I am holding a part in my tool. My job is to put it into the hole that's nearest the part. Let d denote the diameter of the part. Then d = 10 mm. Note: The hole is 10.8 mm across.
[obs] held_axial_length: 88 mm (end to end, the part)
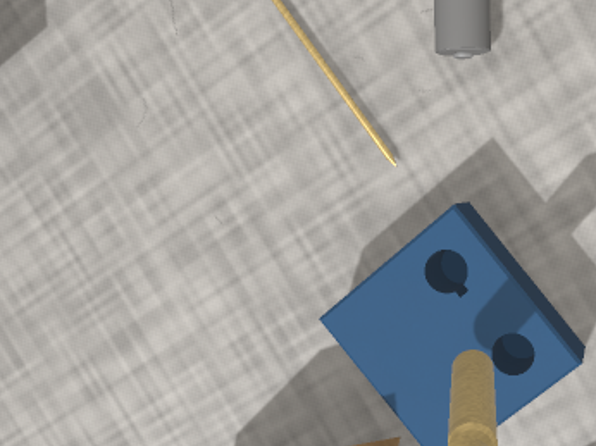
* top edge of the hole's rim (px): [513, 333]
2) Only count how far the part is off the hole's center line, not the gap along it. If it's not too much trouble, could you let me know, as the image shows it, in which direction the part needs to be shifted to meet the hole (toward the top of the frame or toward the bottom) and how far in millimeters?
Toward the top of the frame, 1.5 mm
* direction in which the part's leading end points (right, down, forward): [0.05, -0.37, 0.93]
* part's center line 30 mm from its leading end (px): [472, 424]
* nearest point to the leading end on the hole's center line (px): [508, 362]
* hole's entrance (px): [512, 354]
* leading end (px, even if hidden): [472, 367]
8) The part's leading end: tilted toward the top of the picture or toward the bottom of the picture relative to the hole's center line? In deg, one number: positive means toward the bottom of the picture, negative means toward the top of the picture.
-11.6
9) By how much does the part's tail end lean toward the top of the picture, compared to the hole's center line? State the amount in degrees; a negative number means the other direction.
-11.6
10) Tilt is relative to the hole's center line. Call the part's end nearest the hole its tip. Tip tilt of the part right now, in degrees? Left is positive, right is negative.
+8.8°
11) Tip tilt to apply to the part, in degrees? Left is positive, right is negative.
-8.8°
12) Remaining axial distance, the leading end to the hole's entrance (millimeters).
Can't tell exactly from nearly end-on: probably 0 to 18 mm. A side view would help.
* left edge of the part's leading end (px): [456, 367]
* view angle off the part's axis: 23.6°
